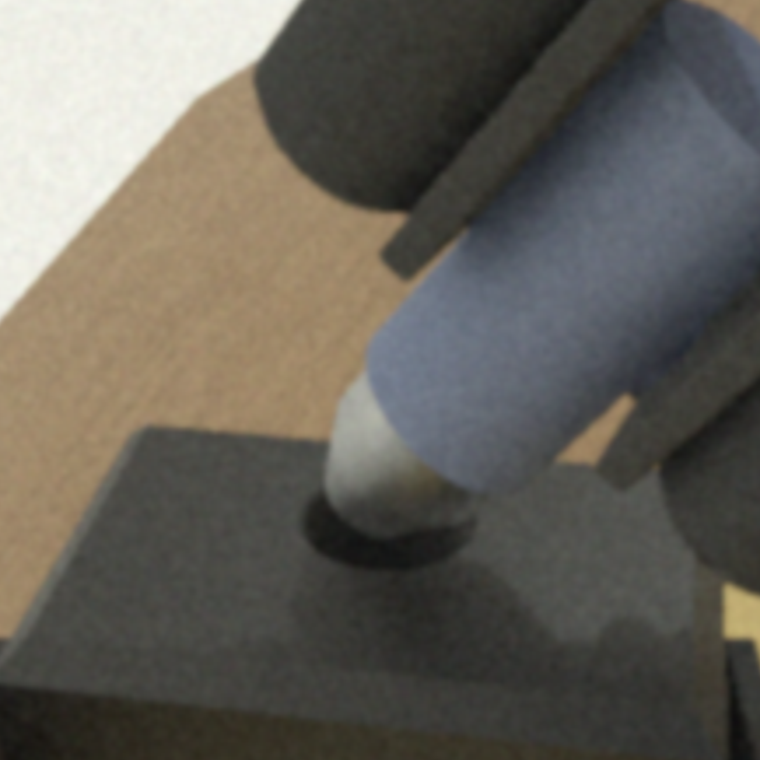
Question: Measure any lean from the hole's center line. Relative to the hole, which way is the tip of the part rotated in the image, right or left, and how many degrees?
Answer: Left, 34.5 degrees

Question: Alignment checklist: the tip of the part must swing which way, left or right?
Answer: right

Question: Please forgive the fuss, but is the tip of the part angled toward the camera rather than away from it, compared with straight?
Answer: No

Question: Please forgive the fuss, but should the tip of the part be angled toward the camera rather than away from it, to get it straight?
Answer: Yes

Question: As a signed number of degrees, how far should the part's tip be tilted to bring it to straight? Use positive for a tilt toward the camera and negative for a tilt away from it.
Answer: +13.5°

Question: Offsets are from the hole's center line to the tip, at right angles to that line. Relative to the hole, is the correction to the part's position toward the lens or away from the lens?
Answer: Away from the lens

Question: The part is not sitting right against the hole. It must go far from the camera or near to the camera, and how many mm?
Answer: Far from the camera, by 2.0 mm.

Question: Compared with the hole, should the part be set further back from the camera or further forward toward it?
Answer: Further back

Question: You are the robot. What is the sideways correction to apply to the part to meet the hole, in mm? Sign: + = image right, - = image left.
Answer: +1.6 mm

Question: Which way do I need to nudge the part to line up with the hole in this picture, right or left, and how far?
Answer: Right, 1.6 mm

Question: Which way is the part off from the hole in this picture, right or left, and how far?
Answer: Left, 1.6 mm
